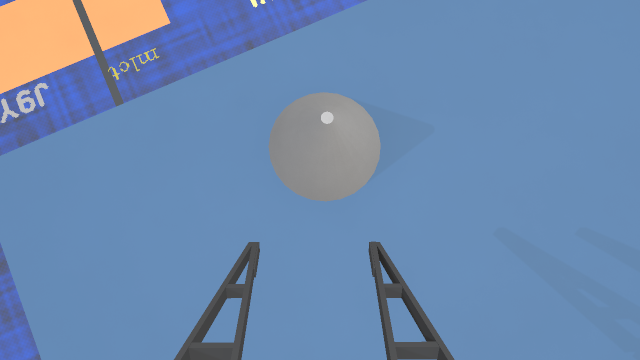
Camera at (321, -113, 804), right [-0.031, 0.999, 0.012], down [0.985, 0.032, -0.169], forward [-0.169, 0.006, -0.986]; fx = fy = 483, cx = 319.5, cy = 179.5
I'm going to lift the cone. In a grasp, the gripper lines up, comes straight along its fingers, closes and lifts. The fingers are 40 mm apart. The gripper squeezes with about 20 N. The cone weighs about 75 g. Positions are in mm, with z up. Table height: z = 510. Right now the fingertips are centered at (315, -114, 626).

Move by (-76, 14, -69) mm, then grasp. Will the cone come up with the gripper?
No

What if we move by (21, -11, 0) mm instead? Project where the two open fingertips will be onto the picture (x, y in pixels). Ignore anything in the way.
(225, 305) and (337, 305)

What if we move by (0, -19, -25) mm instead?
(221, 247) and (317, 246)
